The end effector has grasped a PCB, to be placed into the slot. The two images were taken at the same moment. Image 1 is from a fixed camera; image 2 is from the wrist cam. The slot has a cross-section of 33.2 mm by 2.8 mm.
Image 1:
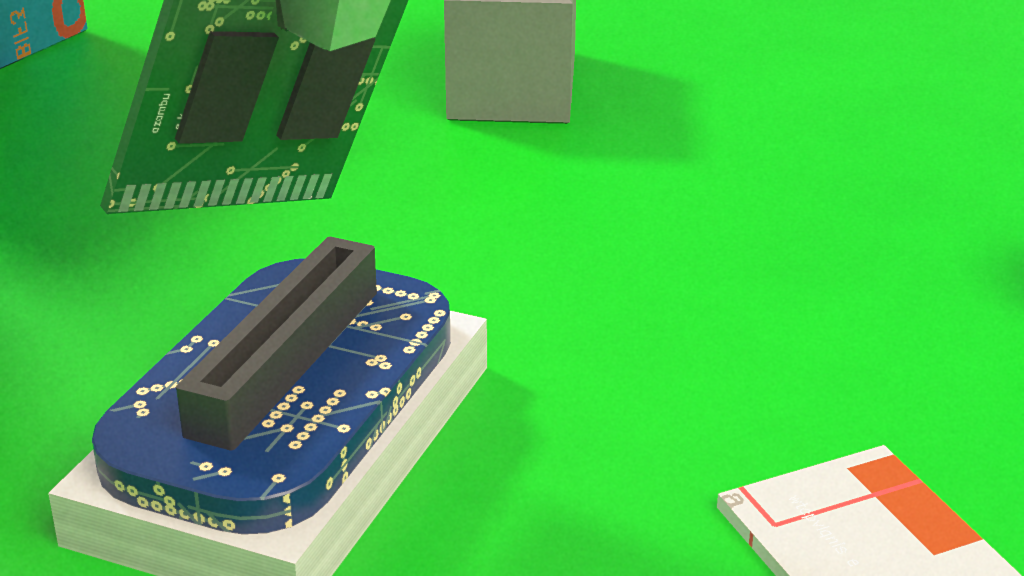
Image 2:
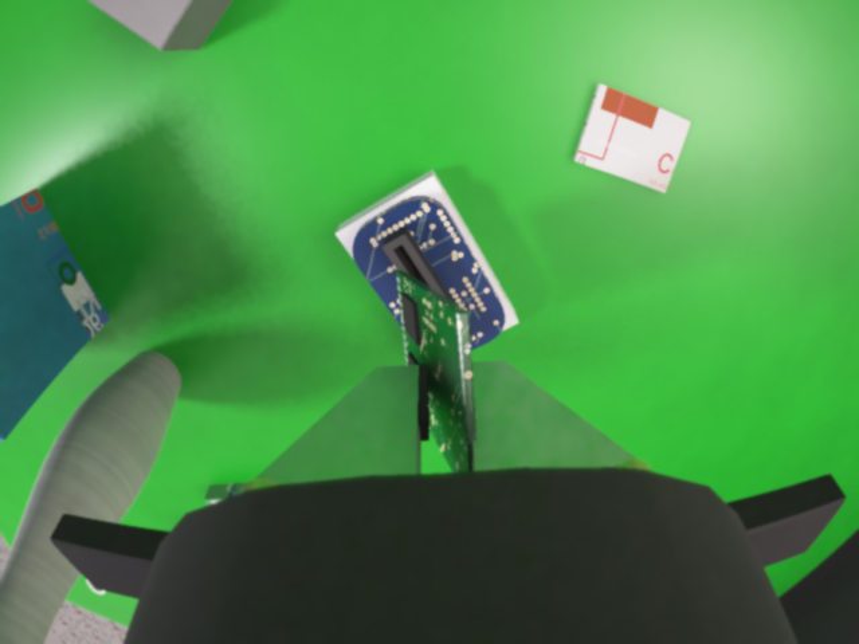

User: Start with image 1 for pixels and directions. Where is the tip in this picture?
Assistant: [221, 203]
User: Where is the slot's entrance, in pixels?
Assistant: [282, 312]
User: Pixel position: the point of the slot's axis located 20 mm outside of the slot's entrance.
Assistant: [269, 165]
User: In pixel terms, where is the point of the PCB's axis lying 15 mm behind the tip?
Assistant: [259, 95]
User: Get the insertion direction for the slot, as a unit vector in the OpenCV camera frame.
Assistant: [0.00, 0.85, 0.52]
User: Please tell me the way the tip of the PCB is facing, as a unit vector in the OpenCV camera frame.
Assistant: [-0.37, 0.79, 0.48]
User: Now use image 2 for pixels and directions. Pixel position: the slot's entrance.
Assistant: [429, 296]
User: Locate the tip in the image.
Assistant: [405, 333]
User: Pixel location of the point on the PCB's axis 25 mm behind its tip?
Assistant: [428, 363]
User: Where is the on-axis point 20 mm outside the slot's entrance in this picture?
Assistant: [431, 335]
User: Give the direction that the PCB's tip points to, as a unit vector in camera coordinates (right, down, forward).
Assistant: [-0.23, -0.22, 0.95]
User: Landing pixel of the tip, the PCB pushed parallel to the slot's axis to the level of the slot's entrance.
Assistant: [407, 307]
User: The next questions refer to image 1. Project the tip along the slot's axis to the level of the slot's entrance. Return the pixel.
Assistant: [231, 299]
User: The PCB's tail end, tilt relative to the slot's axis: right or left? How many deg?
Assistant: 22° right
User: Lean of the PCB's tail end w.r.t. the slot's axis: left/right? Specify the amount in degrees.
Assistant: 22° right
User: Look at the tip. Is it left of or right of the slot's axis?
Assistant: left
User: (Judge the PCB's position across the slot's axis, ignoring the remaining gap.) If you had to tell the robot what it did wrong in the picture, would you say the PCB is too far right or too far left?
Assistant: I'd say it's too far left.
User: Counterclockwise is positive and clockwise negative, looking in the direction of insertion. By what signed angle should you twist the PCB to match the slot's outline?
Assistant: +27°
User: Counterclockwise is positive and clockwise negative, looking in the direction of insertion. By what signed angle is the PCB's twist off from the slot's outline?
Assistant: -27°
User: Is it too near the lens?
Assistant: No
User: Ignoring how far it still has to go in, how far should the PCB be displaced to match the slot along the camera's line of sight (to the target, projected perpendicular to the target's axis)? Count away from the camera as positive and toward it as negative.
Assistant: -4 mm
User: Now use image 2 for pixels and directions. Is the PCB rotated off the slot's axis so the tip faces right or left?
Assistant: left
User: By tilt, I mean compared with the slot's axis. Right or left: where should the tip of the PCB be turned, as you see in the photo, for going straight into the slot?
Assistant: right
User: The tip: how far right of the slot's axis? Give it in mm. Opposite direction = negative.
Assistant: -6
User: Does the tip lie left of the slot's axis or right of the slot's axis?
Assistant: left
